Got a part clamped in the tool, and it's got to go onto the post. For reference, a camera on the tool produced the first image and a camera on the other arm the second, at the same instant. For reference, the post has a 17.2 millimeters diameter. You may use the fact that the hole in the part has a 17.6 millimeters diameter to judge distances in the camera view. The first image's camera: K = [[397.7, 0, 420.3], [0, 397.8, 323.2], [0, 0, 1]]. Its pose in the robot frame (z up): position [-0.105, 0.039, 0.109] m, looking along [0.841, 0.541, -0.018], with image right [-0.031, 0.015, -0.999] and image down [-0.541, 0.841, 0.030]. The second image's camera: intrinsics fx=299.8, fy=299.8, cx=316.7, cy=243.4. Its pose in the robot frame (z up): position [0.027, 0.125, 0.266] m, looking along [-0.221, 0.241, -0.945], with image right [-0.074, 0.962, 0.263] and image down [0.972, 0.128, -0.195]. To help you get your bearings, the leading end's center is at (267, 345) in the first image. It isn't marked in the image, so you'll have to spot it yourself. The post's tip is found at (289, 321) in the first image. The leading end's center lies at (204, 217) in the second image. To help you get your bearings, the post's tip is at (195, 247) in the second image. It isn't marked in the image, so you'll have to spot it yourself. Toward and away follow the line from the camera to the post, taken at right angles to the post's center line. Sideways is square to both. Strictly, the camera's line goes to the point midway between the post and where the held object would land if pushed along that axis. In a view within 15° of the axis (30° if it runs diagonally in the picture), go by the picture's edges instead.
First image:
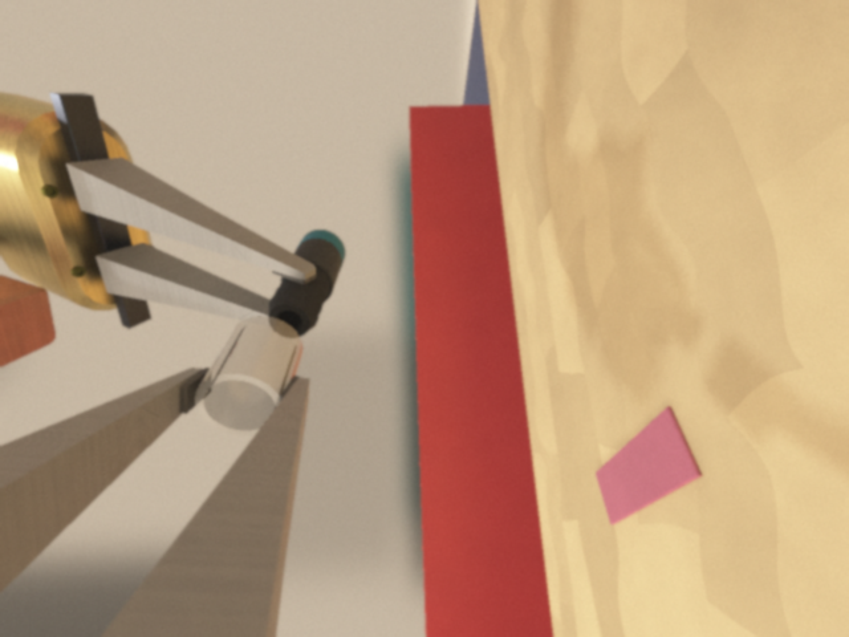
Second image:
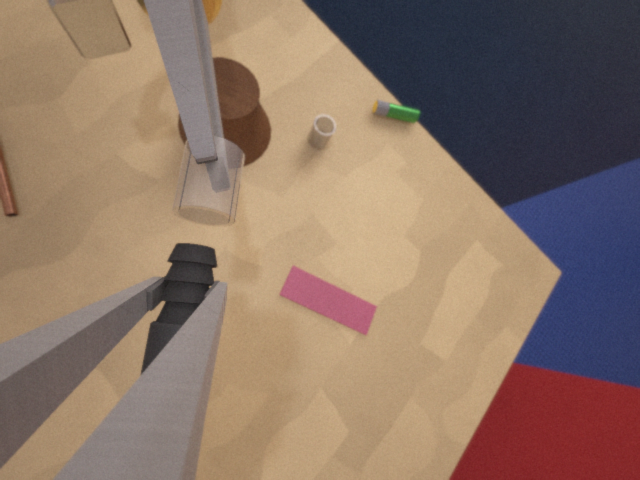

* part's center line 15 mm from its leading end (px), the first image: (253, 376)
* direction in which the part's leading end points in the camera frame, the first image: [-0.07, -0.54, 0.84]
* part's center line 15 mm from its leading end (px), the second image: (211, 179)
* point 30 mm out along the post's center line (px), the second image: (208, 171)
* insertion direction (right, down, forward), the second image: [-0.08, 0.97, -0.21]
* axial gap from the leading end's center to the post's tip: 10 mm
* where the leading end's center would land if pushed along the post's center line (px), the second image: (199, 245)
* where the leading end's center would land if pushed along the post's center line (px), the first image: (276, 326)

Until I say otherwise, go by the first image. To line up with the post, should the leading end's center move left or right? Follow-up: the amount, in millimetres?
3 mm right

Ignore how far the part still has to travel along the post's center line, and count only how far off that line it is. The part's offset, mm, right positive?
-3 mm

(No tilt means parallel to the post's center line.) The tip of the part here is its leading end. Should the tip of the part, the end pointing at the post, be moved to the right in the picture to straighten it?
Yes

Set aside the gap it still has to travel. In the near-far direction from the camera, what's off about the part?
It's too far from the camera.

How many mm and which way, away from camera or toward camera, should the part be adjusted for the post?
4 mm toward the camera.
